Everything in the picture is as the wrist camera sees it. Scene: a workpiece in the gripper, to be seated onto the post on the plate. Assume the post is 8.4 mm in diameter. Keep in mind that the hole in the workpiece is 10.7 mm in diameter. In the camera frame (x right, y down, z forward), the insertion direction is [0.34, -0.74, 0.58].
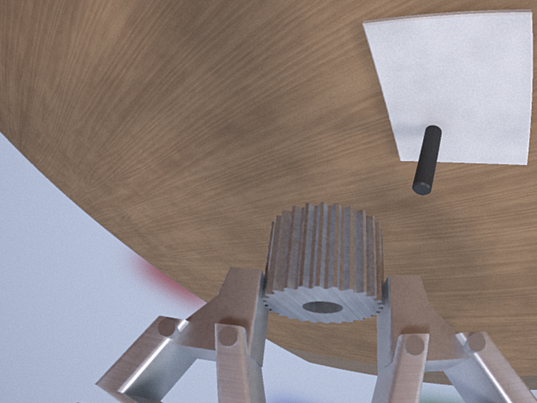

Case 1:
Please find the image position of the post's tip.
(421, 190)
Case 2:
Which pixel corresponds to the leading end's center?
(326, 232)
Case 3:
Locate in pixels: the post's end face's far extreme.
(419, 194)
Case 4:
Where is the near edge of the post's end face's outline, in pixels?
(423, 185)
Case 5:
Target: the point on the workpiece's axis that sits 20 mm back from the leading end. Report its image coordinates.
(323, 298)
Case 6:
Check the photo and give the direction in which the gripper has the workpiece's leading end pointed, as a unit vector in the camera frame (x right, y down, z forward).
[0.05, -0.78, 0.62]
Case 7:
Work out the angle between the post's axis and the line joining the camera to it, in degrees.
52 deg
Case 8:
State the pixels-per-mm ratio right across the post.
2.3
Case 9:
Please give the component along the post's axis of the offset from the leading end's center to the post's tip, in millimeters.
48.1 mm
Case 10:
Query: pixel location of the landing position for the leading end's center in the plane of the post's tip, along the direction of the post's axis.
(369, 124)
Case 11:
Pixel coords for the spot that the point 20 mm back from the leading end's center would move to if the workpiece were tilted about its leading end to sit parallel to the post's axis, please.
(301, 293)
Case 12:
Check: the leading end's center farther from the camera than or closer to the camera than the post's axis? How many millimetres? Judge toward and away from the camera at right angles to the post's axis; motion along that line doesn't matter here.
closer, 28.4 mm
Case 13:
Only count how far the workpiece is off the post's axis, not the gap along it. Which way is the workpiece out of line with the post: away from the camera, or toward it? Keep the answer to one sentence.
It is out of line toward the camera.
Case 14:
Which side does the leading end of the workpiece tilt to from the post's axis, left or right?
left
